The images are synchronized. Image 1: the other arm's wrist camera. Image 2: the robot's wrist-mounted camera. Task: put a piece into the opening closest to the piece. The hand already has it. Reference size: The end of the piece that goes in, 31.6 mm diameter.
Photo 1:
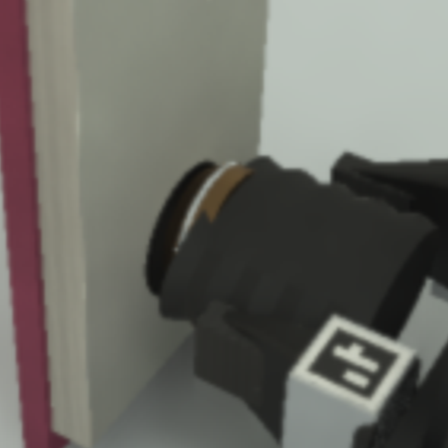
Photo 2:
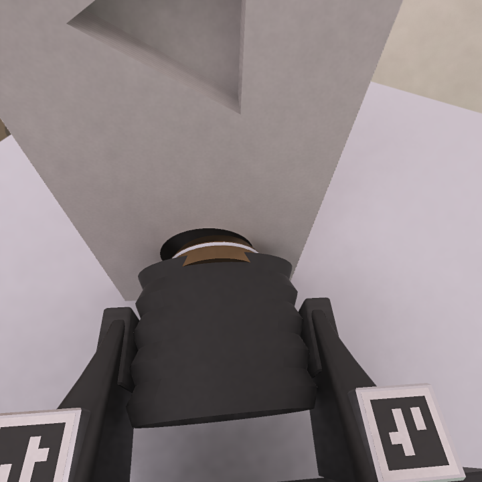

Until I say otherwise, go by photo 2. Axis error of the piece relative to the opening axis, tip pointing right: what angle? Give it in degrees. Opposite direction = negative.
-1
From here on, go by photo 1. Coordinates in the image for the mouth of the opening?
[185, 229]
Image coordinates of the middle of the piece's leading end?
[193, 223]
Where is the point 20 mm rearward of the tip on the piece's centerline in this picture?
[273, 256]
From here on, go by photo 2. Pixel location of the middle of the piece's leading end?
[215, 256]
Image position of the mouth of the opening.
[207, 255]
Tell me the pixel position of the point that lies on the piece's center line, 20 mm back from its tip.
[219, 311]
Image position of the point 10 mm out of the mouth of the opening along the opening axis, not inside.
[208, 281]
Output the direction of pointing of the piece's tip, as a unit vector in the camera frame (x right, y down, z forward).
[-0.10, -0.84, 0.54]
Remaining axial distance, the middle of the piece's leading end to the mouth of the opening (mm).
0 mm
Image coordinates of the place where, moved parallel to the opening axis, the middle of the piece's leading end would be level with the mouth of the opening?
[215, 255]
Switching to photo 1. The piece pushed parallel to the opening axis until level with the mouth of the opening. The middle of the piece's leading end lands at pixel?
[191, 222]
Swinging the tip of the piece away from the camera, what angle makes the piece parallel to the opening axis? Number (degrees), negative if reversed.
1
